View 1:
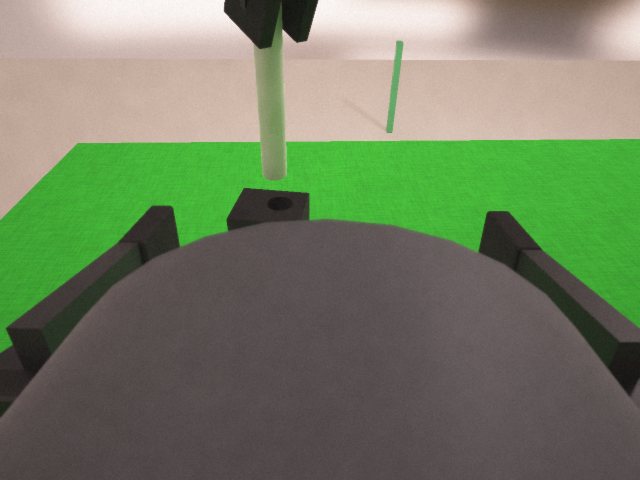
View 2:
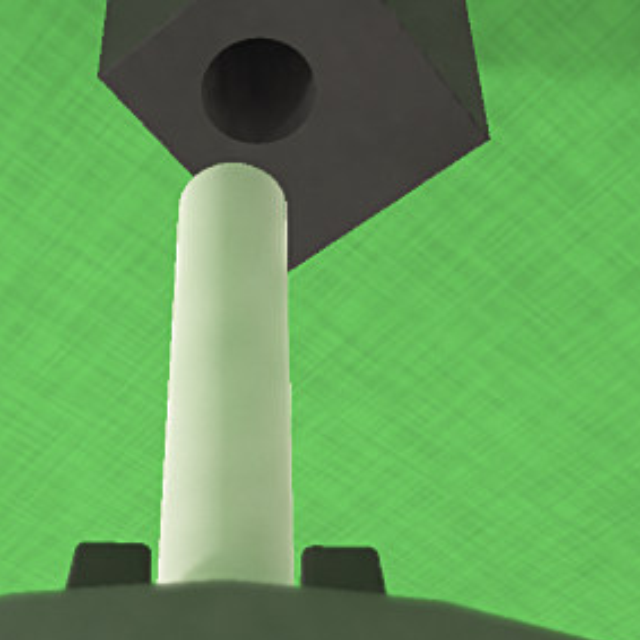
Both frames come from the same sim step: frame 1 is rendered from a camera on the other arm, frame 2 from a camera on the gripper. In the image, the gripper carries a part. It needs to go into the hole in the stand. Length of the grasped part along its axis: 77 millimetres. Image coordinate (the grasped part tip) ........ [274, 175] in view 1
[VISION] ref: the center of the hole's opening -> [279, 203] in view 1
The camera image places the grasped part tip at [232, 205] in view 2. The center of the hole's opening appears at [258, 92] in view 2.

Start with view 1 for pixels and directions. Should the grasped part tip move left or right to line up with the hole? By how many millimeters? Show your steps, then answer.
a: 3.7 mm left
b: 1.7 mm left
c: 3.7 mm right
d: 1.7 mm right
Leading end at [274, 175], hole at [279, 203]
Gap along the axis ≈ 11.7 mm
Pushed straight in, it lands at [276, 196]
Its miss has a component of 3.5 px left
Scale that way ≈ 2.07 px/mm
Offset = 3.5 / 2.07 = 1.7 mm
Answer: d
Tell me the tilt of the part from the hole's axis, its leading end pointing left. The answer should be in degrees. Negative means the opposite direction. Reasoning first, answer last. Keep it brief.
Leading end at [274, 175]
50 mm back along its center line: [269, 64]
If it were straight, that would be at [269, 64]
The difference has a component of 0.0 px right
At about 2.49 px/mm, that's 0.0 / 2.49 = 0.0 mm
Its back end leans asin(0.0 / 50) = 0° that way
Answer: 0
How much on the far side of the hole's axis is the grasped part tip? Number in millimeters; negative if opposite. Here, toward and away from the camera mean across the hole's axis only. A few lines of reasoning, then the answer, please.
View 1: leading end at [274, 175], hole at [279, 203]
View 2: leading end at [232, 205], hole at [258, 92]
Let g be the gap along the axis, d the offset away from view 1's camera, and s the offset to the right in view 1
s ≈ -1.7 mm
In view 1 it looks 13.4 mm out along the axis: 0.86 g + 0.52 d = 13.4
In view 2 it looks -2.8 mm across the axis (right is positive): -0.62 d - 0.79 s = -2.8
Solving: g = 11.5 mm, d = 6.7 mm
Answer: 6.7
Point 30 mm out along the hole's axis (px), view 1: [277, 144]
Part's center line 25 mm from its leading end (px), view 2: [230, 358]
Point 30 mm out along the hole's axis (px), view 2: [258, 262]
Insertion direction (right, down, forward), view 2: [0.03, -0.79, 0.61]
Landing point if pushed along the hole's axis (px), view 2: [233, 144]
